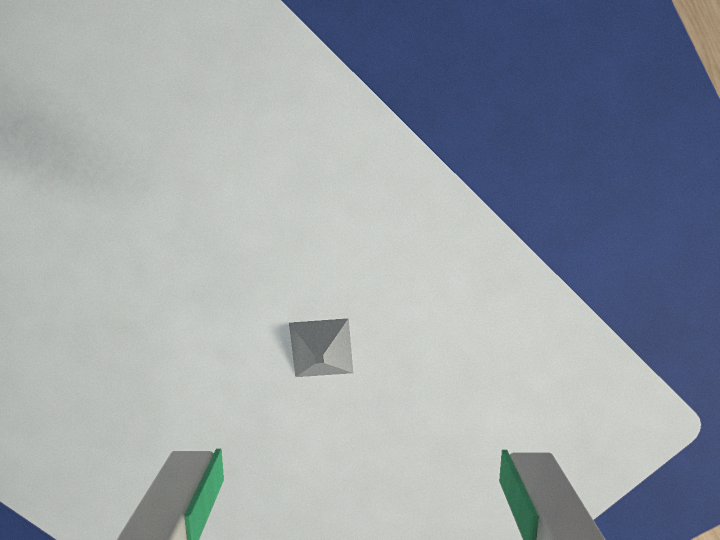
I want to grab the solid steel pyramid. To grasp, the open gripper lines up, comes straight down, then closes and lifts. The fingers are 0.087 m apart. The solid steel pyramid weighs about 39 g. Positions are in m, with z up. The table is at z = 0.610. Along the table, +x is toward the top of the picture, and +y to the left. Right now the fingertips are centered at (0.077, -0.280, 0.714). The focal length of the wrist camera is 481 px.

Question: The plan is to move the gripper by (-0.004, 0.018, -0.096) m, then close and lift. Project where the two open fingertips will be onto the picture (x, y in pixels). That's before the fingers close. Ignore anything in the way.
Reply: (240, 351) and (411, 351)

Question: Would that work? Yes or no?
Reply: No
